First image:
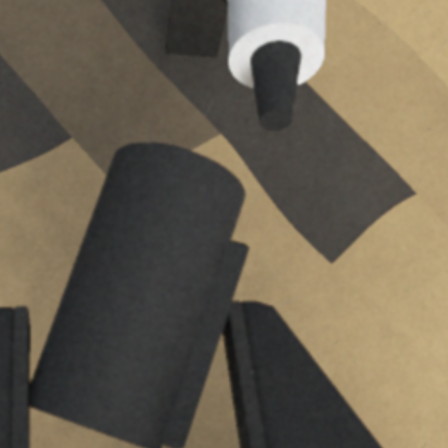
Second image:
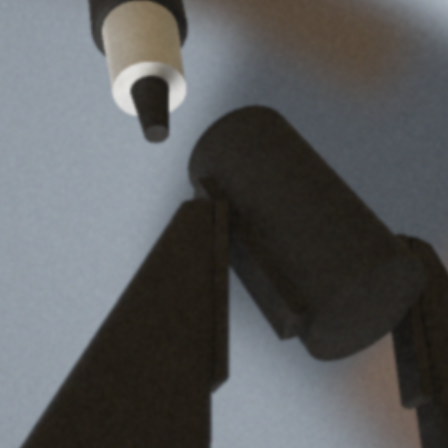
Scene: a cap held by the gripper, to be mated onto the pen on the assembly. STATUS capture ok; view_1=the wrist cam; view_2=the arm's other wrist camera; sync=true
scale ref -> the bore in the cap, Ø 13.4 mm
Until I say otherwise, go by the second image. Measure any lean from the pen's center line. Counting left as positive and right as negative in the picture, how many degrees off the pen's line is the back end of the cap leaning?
-18°

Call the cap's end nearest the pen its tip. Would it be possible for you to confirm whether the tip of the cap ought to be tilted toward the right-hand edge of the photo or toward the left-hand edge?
It ought to be tilted toward the right-hand edge.

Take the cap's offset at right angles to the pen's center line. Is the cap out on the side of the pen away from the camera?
Yes

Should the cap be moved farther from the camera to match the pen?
No

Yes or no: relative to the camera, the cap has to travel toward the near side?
Yes

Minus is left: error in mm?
11.3 mm

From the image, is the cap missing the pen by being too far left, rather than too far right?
No

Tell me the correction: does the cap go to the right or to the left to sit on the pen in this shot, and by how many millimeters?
To the left, 11.3 millimeters

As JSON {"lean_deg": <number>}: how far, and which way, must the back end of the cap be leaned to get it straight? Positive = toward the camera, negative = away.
{"lean_deg": -7}

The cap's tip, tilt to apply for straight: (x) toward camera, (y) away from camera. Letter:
x

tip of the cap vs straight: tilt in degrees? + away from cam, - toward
+7°
